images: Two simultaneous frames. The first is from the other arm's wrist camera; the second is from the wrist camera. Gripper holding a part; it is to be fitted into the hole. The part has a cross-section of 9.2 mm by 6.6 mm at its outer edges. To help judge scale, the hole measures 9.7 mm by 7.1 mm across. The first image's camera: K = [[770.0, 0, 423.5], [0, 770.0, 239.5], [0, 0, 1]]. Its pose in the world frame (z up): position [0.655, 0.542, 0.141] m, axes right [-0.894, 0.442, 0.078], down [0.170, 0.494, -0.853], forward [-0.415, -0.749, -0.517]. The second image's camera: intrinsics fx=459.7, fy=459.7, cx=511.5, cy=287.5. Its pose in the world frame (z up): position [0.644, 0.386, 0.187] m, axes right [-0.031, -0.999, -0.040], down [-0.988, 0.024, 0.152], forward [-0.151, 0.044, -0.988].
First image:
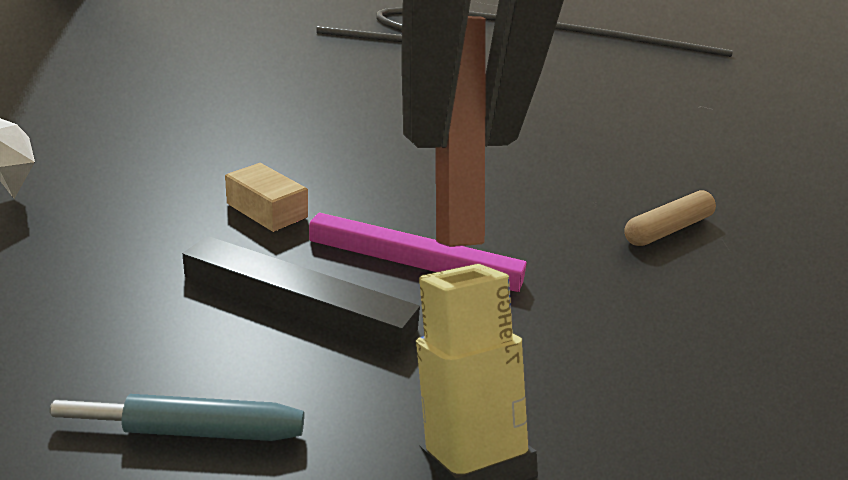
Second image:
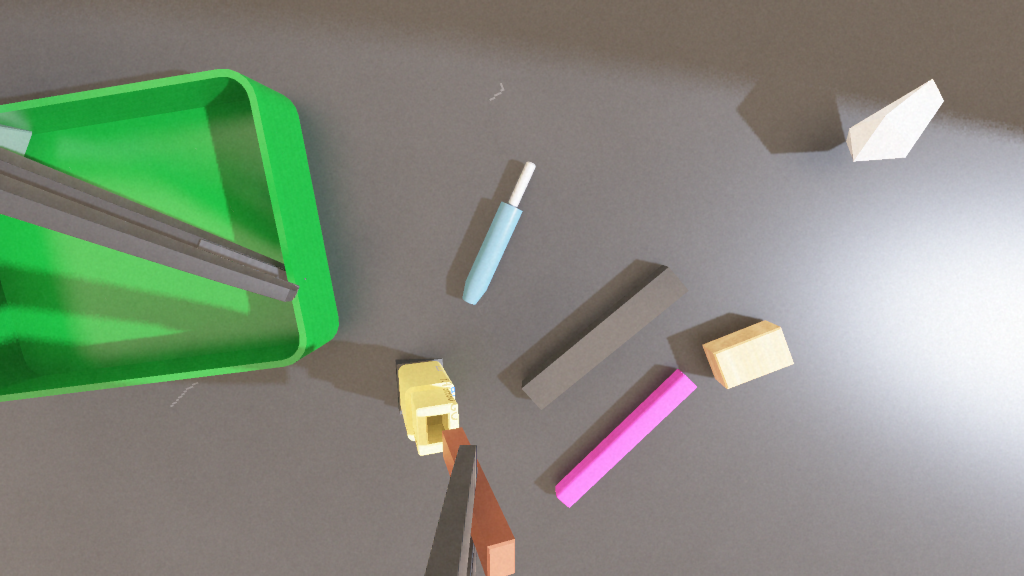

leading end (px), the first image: (460, 243)
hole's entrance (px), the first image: (463, 275)
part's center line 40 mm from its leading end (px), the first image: (460, 66)
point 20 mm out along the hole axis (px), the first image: (456, 189)
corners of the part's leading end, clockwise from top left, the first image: (438, 243), (469, 240), (481, 244), (450, 247)
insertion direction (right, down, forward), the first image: [0.08, 0.97, 0.22]
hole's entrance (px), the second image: (438, 429)
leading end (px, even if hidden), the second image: (452, 441)
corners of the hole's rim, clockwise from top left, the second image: (426, 417), (448, 414), (449, 441), (428, 445)
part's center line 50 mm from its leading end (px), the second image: (501, 559)
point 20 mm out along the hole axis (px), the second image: (449, 458)
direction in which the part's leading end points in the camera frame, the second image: [-0.34, -0.22, 0.91]
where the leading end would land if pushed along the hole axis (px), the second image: (448, 432)
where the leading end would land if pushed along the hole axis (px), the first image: (462, 271)

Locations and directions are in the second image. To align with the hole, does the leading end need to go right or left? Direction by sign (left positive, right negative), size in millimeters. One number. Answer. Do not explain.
3

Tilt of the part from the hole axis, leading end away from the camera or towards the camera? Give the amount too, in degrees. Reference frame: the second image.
towards, 5°

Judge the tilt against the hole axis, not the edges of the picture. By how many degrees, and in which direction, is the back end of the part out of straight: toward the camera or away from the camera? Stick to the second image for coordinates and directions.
5°, away from the camera

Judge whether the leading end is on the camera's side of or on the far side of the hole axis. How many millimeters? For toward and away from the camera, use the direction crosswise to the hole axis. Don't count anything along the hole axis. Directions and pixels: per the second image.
far side, 2 mm

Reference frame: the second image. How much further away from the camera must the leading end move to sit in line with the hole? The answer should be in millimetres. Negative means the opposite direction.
-2

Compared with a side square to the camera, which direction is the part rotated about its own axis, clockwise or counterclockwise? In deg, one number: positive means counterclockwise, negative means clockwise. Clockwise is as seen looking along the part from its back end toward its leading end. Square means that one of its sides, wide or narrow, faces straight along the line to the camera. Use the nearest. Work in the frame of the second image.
-18
